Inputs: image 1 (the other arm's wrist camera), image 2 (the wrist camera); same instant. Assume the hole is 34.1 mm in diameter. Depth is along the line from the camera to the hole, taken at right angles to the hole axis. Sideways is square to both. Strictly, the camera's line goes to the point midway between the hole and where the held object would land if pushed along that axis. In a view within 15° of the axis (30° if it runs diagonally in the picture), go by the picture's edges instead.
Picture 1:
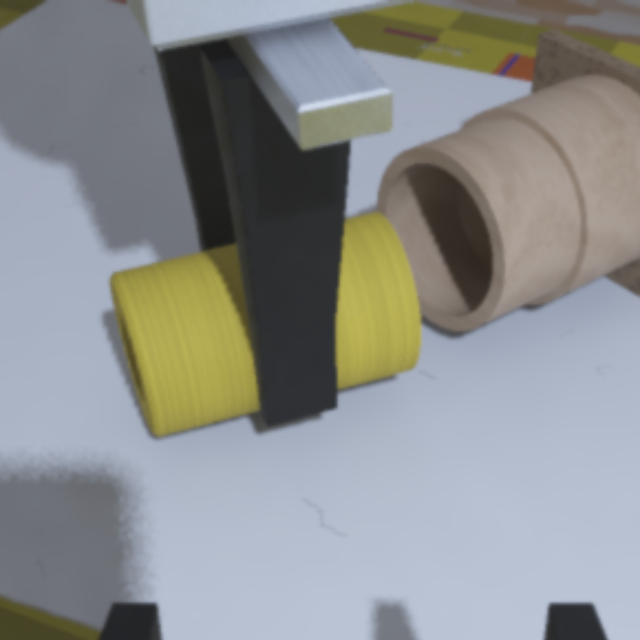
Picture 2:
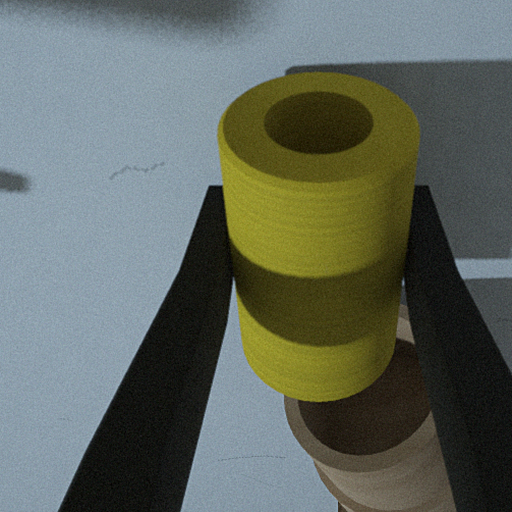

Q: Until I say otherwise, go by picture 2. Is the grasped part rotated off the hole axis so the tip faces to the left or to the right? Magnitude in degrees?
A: left, 19.7°

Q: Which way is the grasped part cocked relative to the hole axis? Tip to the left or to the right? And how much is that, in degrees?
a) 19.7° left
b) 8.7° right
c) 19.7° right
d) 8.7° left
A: a

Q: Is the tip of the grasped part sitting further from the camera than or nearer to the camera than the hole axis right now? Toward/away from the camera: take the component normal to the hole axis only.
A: further
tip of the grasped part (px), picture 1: (390, 292)
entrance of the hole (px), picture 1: (437, 242)
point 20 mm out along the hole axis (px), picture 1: (367, 271)
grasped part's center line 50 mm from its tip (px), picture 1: (159, 349)
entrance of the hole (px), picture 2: (366, 378)
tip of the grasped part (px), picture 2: (318, 330)
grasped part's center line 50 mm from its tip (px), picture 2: (318, 148)
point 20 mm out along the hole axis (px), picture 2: (338, 333)
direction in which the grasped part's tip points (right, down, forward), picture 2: [0.00, 0.80, 0.60]
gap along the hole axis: 1.8 cm
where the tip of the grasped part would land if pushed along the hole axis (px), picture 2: (344, 369)
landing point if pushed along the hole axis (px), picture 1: (452, 265)

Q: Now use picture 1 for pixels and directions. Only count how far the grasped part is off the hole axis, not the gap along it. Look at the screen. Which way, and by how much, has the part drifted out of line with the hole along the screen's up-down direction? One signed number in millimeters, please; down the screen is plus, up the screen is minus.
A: +6 mm
